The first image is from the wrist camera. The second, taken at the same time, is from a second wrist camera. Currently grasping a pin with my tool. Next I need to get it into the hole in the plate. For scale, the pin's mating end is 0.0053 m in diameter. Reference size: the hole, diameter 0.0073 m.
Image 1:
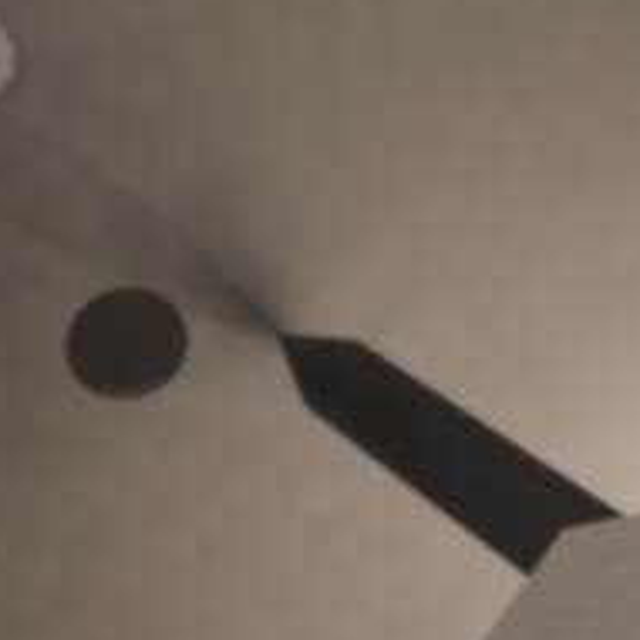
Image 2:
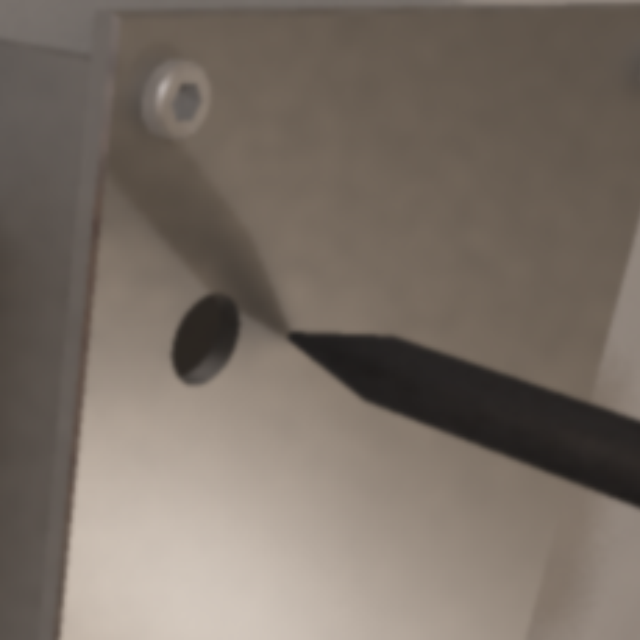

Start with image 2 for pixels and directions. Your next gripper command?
Tilt the pin's back end 5 degrees closer to the camera, pivoting on its tip. Shift the pin 2.6 mm down in the image and 9.3 mm closer to the camera. Then slide it straight in.
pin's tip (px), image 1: [283, 339]
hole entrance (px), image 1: [128, 344]
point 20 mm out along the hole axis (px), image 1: [233, 458]
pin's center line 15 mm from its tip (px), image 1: [395, 418]
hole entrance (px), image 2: [206, 340]
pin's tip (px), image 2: [290, 336]
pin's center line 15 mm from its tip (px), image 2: [468, 401]
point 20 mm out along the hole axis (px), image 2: [444, 434]
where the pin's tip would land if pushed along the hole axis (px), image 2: [288, 335]
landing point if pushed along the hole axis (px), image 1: [282, 338]
